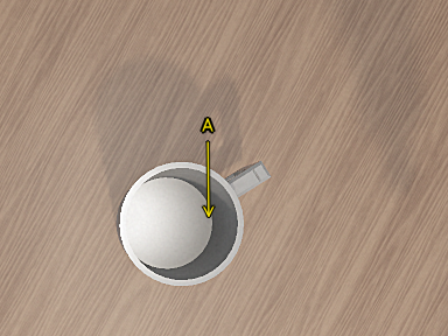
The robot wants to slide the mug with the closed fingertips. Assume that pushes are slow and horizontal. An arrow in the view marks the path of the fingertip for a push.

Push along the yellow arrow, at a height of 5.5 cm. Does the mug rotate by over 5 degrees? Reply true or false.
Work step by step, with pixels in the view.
The push goes from [207, 141] to [208, 216].
In the view, it goes mostly down.
The center of mass is at [179, 218].
The push's line passes right of the center of mass.
Pushing down, right of the center of mass, turns it clockwise.
Answer: true
